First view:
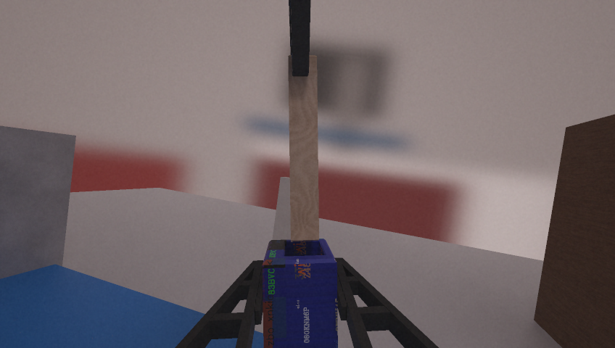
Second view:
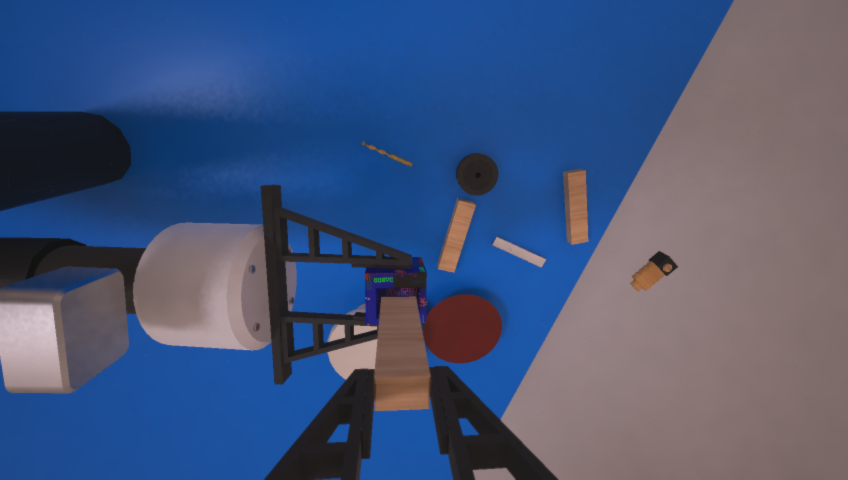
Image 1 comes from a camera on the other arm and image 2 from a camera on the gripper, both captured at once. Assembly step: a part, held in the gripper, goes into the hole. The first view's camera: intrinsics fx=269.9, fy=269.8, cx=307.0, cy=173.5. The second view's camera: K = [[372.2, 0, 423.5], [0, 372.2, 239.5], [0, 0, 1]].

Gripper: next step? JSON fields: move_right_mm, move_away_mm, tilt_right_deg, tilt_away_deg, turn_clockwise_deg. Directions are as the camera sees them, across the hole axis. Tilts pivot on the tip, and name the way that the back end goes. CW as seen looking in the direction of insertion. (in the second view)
{"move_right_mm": -0.1, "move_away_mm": -0.4, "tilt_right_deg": 0, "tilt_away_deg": 0, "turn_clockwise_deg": 0}
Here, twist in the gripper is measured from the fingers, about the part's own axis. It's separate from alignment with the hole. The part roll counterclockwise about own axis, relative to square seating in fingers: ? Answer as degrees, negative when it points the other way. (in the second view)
0
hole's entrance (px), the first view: [303, 247]
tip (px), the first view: [303, 235]
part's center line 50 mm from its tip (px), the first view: [302, 130]
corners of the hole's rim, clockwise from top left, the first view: [285, 241], [319, 240], [324, 254], [284, 255]
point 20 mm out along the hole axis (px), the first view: [302, 205]
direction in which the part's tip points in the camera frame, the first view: [0.01, 1.00, 0.02]
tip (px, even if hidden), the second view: [398, 307]
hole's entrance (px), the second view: [398, 303]
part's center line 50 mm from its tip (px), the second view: [400, 350]
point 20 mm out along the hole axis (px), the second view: [398, 317]
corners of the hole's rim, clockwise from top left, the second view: [376, 288], [419, 288], [419, 317], [377, 318]
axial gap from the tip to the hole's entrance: 0.53 cm
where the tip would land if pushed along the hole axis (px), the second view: [398, 303]
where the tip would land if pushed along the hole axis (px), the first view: [304, 247]
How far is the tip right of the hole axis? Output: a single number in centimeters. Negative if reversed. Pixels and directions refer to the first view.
0.03
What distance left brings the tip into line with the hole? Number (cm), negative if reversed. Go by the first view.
0.03
